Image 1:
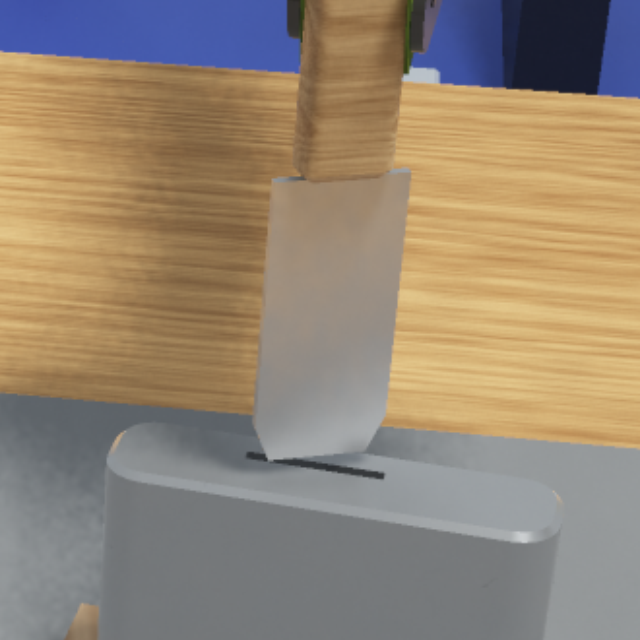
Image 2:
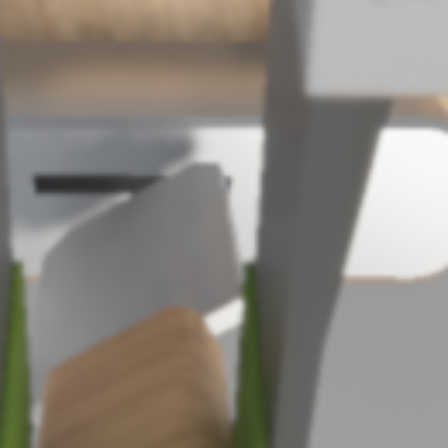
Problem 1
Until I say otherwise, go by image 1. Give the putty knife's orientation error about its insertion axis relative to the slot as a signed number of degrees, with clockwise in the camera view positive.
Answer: -29°
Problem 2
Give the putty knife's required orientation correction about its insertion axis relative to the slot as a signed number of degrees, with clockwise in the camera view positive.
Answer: 29°
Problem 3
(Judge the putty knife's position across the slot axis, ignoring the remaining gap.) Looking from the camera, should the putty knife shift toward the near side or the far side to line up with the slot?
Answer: Far side
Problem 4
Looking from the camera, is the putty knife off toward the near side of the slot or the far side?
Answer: Near side
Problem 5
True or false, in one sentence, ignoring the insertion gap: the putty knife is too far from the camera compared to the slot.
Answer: False, it is not too far from the camera.
